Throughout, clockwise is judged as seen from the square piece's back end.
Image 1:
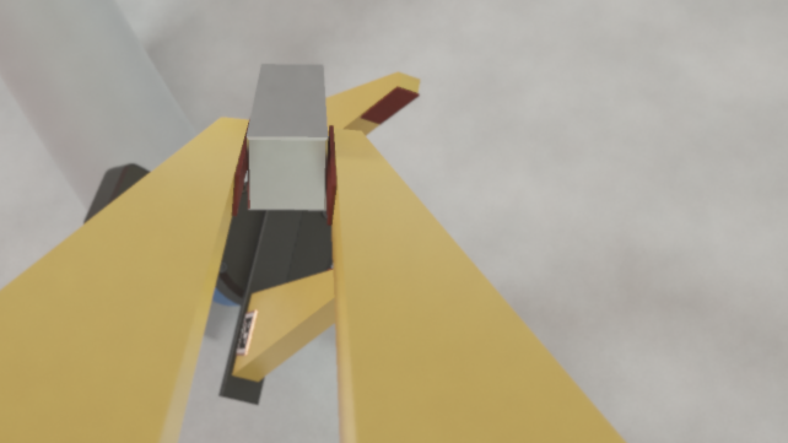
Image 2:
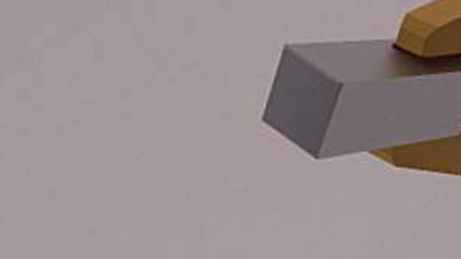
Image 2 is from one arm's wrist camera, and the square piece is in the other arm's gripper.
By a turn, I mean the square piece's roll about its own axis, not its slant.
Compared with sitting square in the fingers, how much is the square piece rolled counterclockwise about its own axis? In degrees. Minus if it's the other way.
+5
